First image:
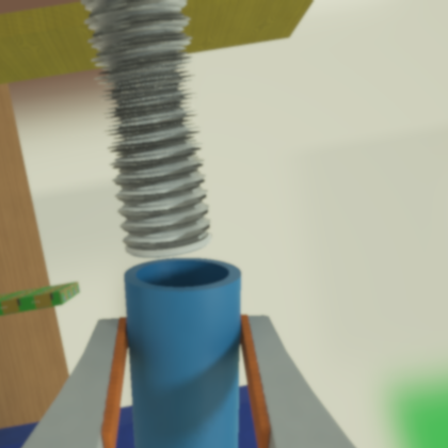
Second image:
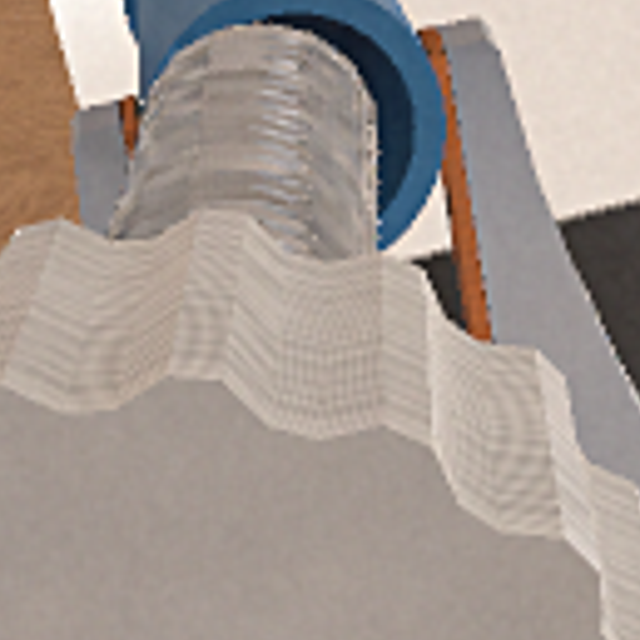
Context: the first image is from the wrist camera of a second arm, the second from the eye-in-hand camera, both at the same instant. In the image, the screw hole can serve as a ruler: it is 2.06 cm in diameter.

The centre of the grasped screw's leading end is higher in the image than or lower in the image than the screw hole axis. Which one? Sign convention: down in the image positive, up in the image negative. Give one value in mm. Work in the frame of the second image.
-1.2
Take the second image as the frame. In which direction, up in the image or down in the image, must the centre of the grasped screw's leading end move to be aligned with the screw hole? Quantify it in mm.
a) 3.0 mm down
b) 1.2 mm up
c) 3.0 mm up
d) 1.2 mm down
d
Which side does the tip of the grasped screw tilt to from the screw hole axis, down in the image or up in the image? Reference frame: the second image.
up
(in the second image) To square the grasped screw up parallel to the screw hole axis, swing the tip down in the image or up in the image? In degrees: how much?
down, 2°
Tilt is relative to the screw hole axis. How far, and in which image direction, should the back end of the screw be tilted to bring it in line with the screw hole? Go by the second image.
6° to the right
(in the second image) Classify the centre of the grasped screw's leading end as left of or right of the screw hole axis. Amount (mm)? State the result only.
left, 3.3 mm
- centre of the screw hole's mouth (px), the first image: (182, 272)
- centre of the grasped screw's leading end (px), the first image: (168, 245)
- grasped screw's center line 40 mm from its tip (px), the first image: (140, 41)
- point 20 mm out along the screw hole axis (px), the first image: (180, 179)
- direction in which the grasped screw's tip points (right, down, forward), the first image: [0.12, 0.91, 0.39]
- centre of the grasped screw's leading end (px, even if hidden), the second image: (259, 138)
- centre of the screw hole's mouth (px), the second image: (294, 135)
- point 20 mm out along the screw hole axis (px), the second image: (312, 200)
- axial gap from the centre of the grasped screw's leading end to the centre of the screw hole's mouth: 5.6 mm
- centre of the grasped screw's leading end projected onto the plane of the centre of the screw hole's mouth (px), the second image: (256, 121)
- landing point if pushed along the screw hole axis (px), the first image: (169, 270)
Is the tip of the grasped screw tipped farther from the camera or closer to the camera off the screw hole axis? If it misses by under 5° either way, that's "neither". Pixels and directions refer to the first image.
neither
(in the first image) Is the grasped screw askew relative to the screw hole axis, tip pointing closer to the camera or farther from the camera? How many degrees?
farther, 1°
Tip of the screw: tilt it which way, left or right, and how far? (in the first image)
6° to the left
